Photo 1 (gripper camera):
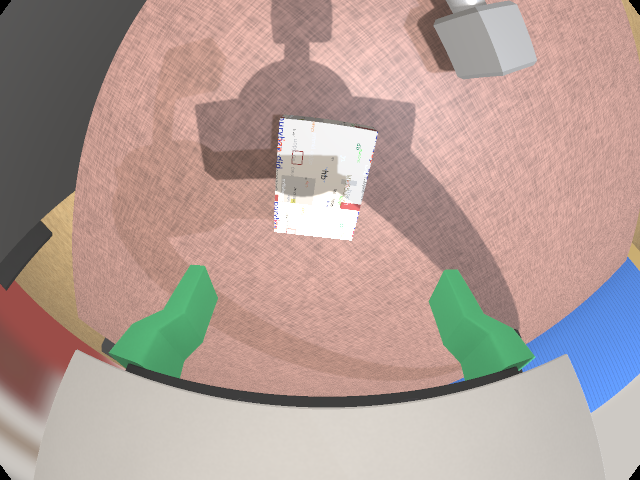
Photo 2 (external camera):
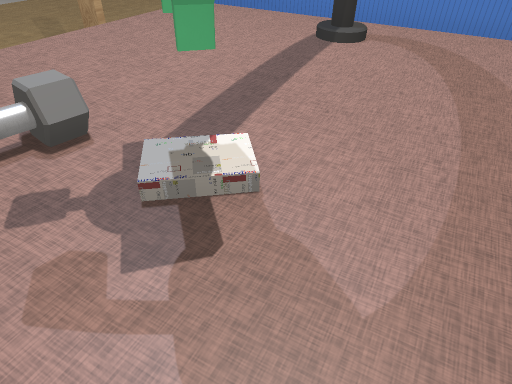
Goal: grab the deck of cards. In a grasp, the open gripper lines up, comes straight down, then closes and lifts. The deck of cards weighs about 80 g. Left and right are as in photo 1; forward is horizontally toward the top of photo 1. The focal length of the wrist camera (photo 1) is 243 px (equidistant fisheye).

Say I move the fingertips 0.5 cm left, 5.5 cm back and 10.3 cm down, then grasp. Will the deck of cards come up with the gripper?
No
